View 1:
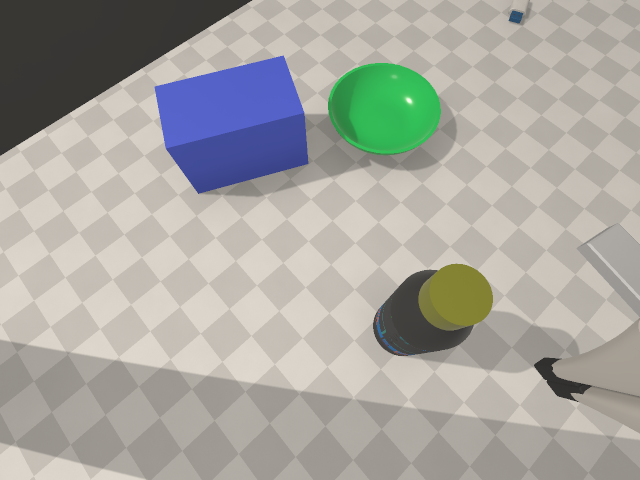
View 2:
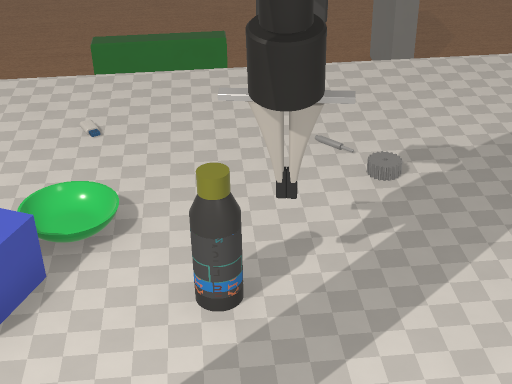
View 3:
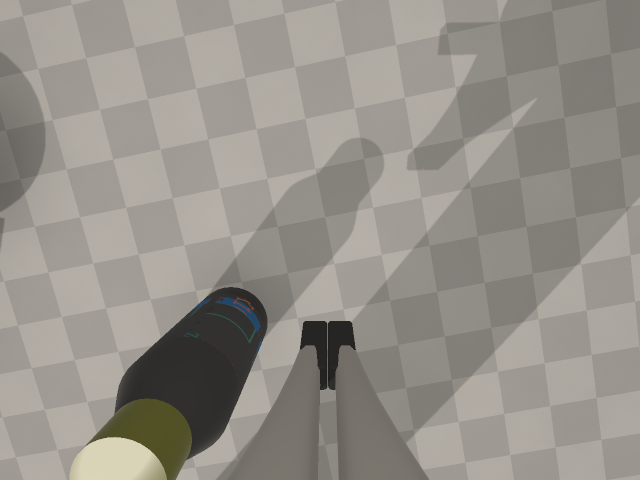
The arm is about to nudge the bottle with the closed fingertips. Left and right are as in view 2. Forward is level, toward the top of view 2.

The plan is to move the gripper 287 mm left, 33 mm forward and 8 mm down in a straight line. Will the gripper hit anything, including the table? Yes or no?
No
